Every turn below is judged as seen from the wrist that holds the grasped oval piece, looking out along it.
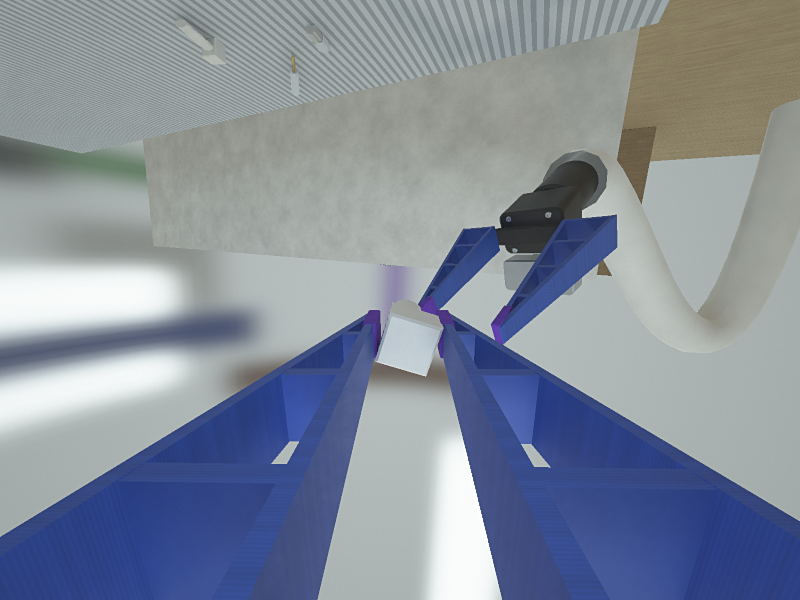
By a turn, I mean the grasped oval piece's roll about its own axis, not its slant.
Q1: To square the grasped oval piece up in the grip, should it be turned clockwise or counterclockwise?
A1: Counterclockwise
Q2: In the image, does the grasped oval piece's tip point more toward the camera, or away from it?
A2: Away
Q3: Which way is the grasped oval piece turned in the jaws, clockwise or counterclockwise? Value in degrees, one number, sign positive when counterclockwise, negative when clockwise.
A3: -18
